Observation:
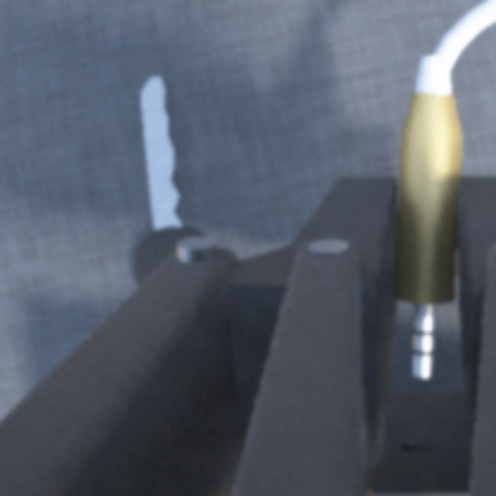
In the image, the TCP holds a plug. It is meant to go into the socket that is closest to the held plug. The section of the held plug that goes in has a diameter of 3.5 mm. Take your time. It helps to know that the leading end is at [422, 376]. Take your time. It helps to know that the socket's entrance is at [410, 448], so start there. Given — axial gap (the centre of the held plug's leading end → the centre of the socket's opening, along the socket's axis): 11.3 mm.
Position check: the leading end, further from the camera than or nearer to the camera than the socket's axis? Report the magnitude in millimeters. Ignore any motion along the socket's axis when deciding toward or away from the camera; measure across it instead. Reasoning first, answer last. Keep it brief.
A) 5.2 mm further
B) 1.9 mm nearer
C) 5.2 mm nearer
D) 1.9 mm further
Leading end at [422, 376], socket at [410, 448]
Gap along the axis ≈ 11.3 mm
Pushed straight in, it lands at [423, 436]
Its miss has a component of 11.8 px further from the camera
Scale that way ≈ 2.26 px/mm
Offset = 11.8 / 2.26 = 5.2 mm
Answer: A
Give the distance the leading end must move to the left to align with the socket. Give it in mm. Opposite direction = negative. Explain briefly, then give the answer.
Leading end at [422, 376], socket at [410, 448]
Gap along the axis ≈ 11.3 mm
Pushed straight in, it lands at [423, 436]
Its miss has a component of 13.3 px to the right
Scale that way ≈ 5.84 px/mm
Offset = 13.3 / 5.84 = 2.3 mm
Answer: 2.3
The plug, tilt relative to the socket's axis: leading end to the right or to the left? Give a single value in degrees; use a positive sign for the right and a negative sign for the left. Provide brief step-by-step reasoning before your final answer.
Leading end at [422, 376]
30 mm back along its center line: [428, 203]
If it were straight, that would be at [419, 203]
The difference has a component of 8.7 px to the right
At about 6.02 px/mm, that's 8.7 / 6.02 = 1.4 mm
Its tail end leans asin(1.4 / 30) = 3° that way, so its leading end points to the left
Answer: -3
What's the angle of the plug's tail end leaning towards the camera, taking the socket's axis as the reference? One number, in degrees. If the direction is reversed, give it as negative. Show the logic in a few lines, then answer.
If it were straight, the plug would be seen about 72° from end-on
It's seen about 72° from end-on
Its tail end leans 72 - 72 = 0°
Answer: 0
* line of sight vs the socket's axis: 66°
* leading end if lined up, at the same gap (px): [408, 386]
